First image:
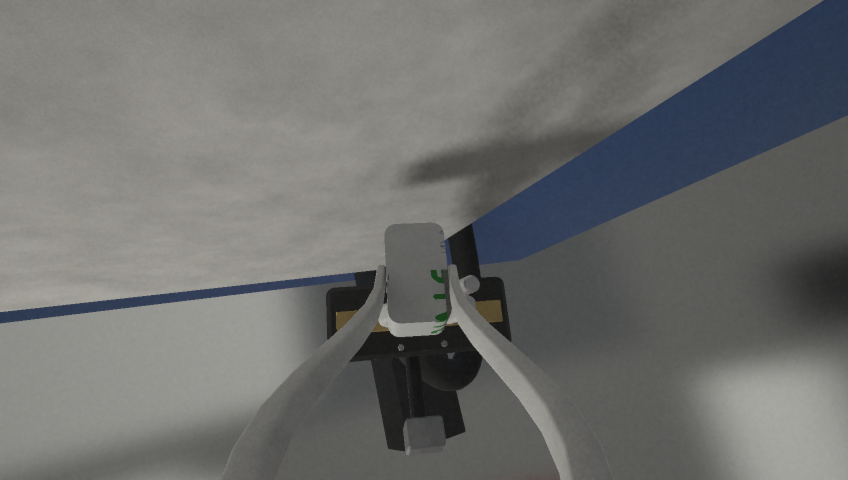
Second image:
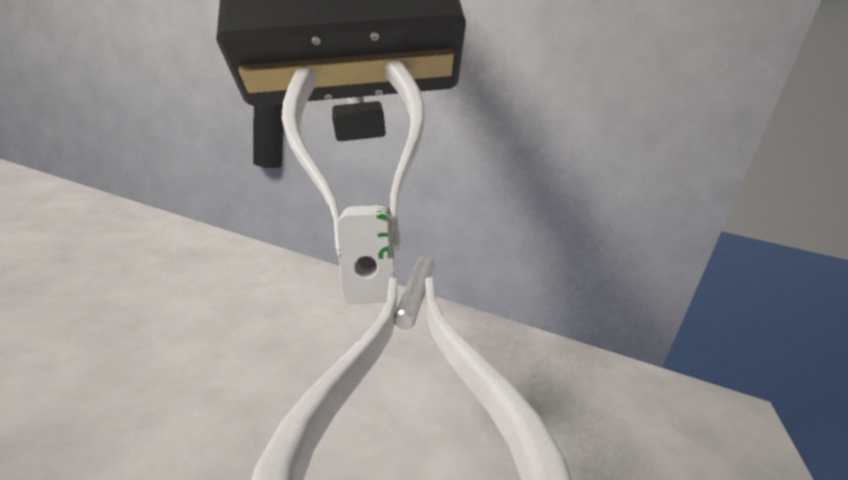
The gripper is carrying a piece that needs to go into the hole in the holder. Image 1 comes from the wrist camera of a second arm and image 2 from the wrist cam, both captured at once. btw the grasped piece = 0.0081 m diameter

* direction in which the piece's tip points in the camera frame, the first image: [0.32, -0.27, -0.91]
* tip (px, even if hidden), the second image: [426, 262]
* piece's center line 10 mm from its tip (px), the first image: [463, 287]
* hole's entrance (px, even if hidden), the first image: [412, 281]
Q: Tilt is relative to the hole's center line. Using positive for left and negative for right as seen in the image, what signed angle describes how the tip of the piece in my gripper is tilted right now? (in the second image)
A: -13.7°
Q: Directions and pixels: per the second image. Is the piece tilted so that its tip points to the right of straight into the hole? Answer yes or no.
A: yes
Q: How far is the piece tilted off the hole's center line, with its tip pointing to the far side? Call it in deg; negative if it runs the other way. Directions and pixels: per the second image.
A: -10.0
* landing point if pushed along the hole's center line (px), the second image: [425, 261]
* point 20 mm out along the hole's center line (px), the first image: [410, 295]
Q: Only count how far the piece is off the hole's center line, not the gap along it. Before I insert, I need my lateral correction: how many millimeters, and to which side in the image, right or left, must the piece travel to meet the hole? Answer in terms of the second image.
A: 27.5 mm, left
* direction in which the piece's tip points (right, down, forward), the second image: [0.17, -0.39, 0.90]
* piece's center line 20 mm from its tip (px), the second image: [418, 283]
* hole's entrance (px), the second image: [366, 267]
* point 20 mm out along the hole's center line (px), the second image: [363, 281]
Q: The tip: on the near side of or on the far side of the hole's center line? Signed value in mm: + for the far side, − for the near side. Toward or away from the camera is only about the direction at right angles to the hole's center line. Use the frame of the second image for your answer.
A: -2.2
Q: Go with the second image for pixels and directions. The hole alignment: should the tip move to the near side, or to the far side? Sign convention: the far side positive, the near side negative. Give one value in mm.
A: 2.2
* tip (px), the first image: [472, 283]
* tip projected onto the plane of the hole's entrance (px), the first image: [473, 281]
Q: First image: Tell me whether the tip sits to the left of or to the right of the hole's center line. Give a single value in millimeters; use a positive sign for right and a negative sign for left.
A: 26.0
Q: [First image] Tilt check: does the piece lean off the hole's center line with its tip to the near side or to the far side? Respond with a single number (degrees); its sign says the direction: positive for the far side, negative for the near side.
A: -3.5
